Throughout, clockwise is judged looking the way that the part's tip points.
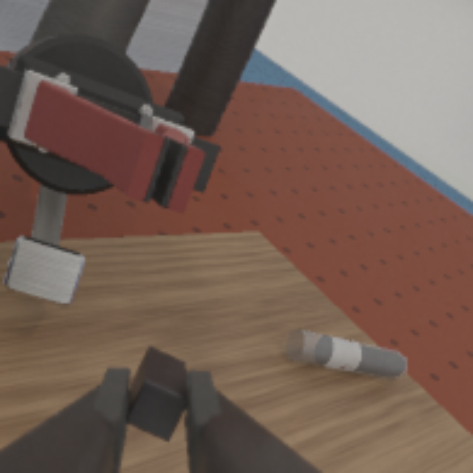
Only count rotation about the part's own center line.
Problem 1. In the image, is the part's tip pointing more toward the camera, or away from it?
Away
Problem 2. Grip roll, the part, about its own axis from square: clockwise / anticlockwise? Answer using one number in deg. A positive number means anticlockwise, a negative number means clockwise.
-23
